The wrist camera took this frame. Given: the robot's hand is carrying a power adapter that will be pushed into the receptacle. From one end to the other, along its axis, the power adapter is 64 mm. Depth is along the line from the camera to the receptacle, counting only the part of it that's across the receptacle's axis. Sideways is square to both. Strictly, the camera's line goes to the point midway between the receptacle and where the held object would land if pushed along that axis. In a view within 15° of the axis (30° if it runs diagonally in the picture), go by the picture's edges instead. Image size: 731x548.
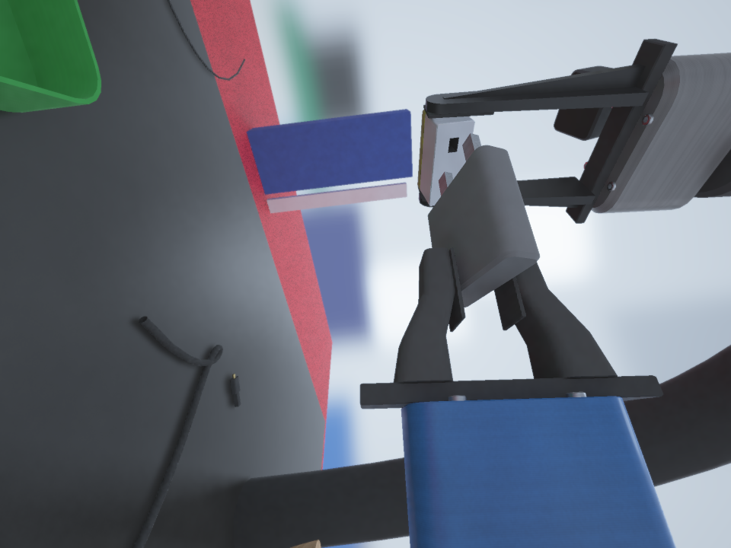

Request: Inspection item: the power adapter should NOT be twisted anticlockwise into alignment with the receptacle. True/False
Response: False

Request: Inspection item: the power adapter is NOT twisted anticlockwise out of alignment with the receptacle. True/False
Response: True

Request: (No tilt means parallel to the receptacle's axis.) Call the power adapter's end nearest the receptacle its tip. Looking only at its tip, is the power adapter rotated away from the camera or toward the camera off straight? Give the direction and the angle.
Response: Toward the camera, 8°

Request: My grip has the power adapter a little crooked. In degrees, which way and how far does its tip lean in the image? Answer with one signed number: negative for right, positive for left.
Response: -20°

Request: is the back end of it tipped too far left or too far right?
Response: left

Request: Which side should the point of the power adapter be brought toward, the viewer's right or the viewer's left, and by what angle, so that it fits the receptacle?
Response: The viewer's left, 20°

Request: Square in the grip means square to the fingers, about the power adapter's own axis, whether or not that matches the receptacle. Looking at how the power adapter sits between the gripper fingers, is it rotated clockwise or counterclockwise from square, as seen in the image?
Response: Clockwise

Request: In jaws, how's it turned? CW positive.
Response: +16°

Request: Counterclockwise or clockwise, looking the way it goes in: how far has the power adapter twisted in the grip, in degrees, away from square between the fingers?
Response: clockwise, 16 degrees

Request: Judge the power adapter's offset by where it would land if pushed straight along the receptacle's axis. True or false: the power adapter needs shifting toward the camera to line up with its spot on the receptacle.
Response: False
